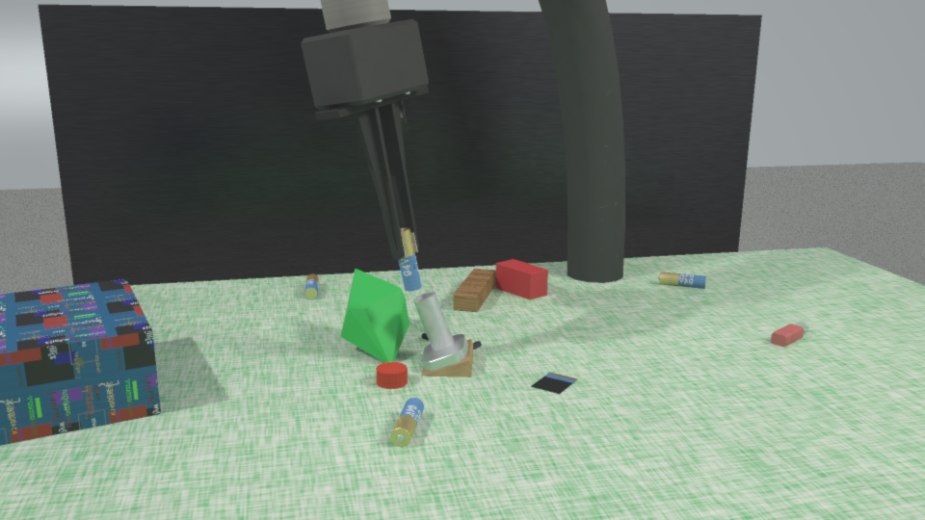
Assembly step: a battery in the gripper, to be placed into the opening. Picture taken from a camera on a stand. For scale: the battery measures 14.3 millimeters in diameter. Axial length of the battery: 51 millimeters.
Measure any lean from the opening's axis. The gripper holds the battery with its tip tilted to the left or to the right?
The tip is tilted to the left.

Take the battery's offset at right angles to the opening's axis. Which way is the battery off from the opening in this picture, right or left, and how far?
Left, 6.0 mm

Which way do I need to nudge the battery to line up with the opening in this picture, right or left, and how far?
Right, 6.0 mm

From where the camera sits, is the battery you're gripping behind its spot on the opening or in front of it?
In front

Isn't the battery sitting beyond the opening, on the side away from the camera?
No
